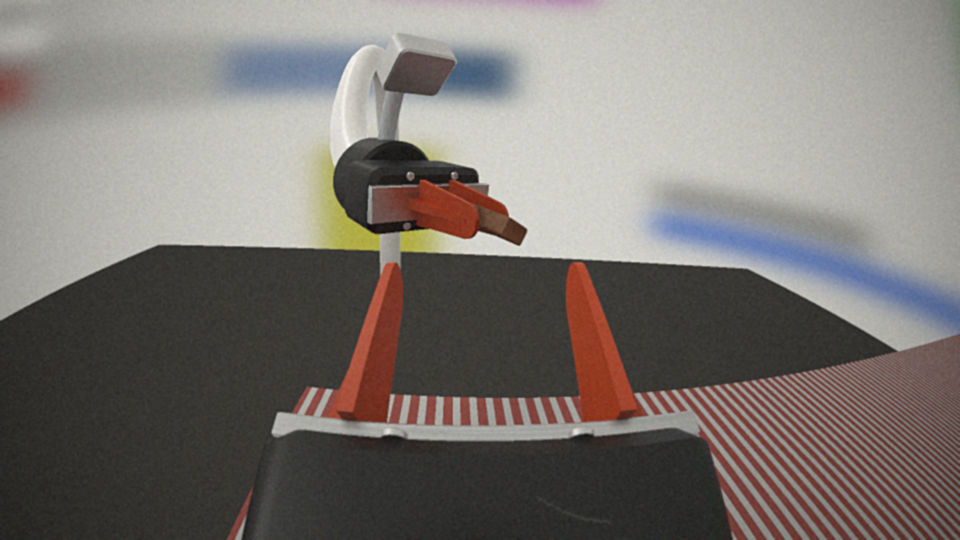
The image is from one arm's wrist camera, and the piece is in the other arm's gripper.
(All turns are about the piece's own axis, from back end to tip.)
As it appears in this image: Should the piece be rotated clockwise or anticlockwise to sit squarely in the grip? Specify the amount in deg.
27° anticlockwise
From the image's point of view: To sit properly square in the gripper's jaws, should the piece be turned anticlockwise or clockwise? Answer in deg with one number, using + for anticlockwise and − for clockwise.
27
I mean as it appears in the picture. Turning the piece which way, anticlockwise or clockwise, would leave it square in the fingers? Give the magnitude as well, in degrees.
27° anticlockwise
